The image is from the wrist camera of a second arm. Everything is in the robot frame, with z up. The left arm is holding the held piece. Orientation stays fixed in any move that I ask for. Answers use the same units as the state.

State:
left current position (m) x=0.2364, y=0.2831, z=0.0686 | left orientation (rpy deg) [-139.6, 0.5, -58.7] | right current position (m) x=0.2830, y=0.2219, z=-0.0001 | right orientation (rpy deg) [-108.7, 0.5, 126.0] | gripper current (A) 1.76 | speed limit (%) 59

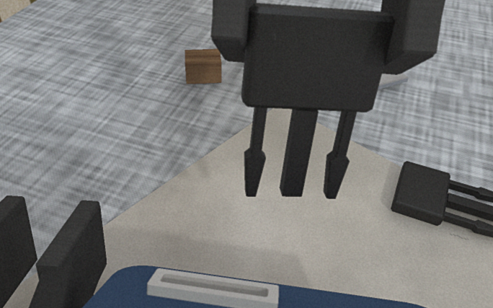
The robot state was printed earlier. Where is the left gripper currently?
x=0.2364, y=0.2831, z=0.0686
